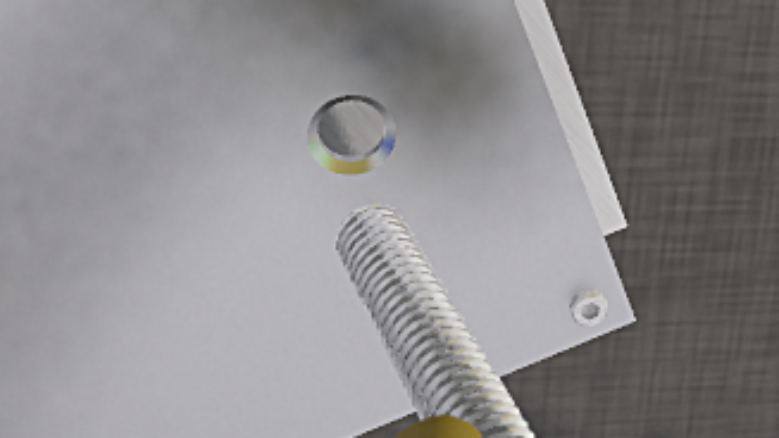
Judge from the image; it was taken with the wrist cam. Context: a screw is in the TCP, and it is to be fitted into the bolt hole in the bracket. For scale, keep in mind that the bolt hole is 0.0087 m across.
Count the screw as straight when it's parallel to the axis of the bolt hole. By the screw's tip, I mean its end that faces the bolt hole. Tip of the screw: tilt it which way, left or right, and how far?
16° to the right

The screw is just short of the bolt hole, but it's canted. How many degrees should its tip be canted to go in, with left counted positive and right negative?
-16°

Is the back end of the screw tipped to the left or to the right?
right

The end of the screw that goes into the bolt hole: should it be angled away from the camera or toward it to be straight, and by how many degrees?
Away from the camera, 6°

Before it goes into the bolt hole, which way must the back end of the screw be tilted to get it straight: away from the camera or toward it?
The back end must be tilted 6° toward the camera.

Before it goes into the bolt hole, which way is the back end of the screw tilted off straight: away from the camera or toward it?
The back end is tilted 6° away from the camera.

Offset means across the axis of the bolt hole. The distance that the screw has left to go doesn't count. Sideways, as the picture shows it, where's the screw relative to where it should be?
Too far right

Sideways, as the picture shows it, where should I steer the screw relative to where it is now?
Further left

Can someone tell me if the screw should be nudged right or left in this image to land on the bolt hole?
It should be nudged left.
